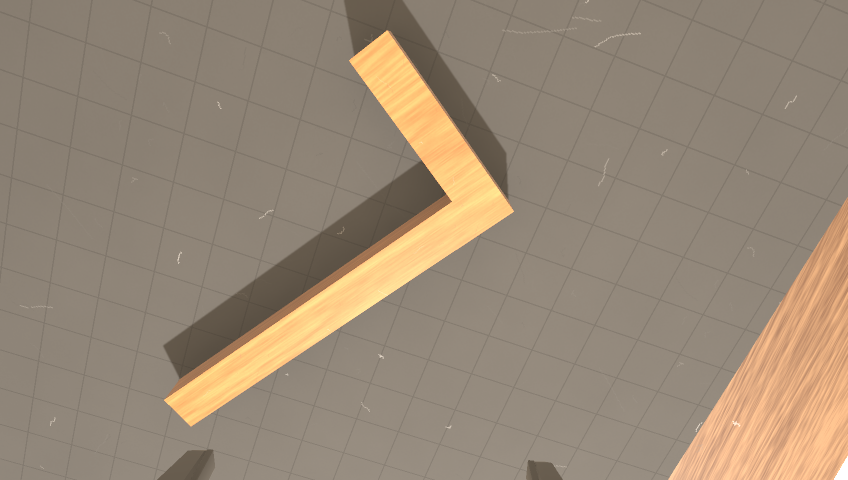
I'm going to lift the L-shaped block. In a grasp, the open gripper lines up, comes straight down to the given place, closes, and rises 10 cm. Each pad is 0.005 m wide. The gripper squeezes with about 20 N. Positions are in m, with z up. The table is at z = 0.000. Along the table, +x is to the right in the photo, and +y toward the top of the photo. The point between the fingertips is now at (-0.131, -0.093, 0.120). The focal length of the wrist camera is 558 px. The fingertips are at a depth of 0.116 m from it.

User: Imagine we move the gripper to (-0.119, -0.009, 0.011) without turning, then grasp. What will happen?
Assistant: A finger catches its edge, and pushes it aside.

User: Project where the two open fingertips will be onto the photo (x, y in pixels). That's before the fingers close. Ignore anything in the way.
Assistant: (337, 37) and (526, 43)

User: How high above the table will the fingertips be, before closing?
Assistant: 0.011 m

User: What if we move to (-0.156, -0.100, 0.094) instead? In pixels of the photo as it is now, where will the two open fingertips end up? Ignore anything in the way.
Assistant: (162, 409) and (414, 418)

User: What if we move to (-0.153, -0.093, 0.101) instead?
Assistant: (153, 403) and (424, 412)
